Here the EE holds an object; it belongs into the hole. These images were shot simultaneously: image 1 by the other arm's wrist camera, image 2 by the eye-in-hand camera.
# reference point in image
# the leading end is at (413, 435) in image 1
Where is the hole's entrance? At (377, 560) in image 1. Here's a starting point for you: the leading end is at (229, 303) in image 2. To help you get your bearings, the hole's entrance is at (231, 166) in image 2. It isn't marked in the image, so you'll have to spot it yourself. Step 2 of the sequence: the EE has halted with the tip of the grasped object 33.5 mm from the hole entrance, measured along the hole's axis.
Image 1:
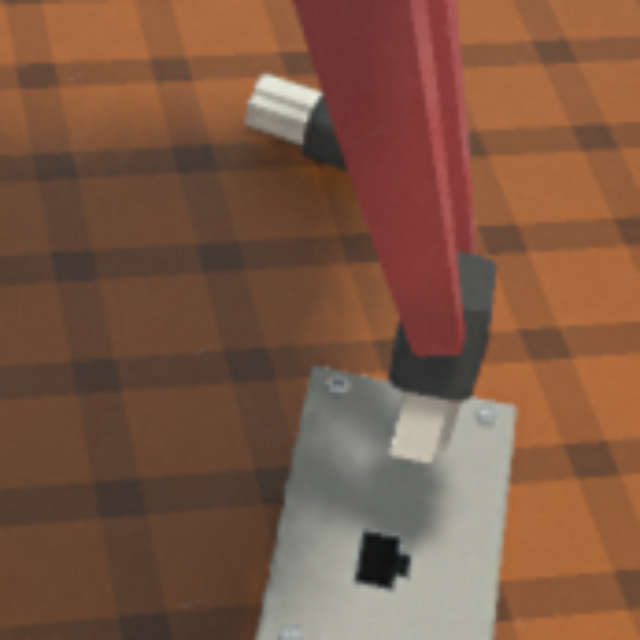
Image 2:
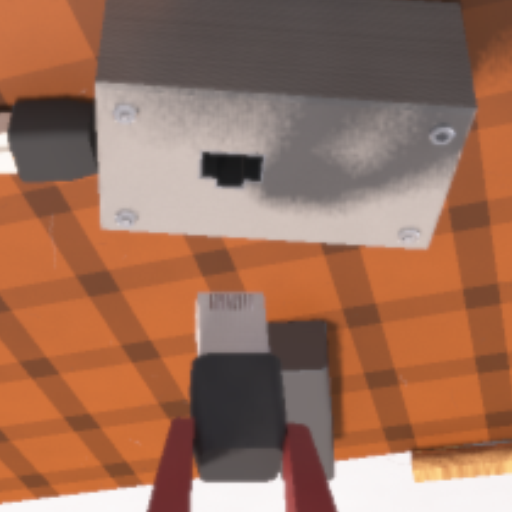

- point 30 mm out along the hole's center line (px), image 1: (410, 449)
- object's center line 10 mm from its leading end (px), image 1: (426, 390)
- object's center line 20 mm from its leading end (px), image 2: (235, 398)
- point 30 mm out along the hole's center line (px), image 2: (229, 287)
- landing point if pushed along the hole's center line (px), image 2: (231, 166)
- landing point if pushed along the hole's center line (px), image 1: (377, 559)
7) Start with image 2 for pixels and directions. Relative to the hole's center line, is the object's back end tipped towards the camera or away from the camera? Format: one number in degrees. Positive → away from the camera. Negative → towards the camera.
0
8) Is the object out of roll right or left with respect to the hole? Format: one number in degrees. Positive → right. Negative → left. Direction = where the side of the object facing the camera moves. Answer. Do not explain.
0
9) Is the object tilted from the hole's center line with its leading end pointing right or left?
left
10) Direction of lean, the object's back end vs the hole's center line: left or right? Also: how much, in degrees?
4 degrees right
